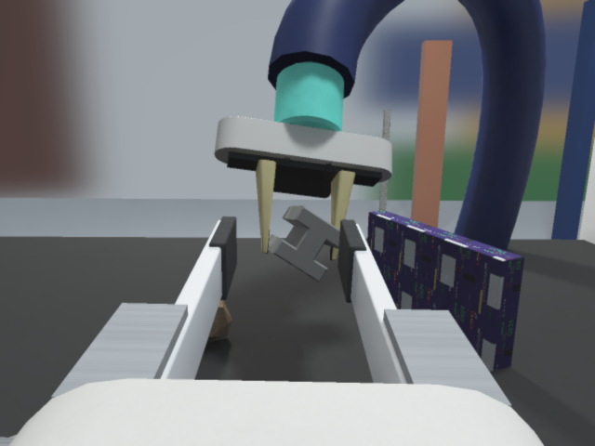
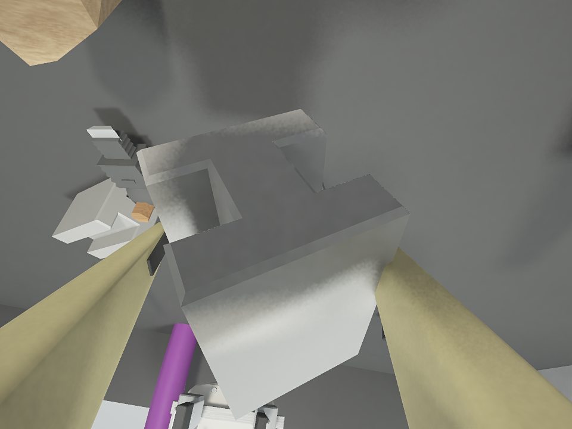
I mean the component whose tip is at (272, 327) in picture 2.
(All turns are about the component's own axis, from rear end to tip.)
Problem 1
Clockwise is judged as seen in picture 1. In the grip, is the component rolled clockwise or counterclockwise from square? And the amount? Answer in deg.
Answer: Clockwise, 26 degrees
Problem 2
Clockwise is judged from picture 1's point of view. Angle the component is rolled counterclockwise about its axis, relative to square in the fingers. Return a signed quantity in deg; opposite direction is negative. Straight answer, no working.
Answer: -26
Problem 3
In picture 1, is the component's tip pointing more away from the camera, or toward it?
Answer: Toward
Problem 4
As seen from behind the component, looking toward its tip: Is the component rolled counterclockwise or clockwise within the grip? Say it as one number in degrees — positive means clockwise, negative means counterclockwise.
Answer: -26
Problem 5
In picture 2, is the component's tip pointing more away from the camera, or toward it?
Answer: Away
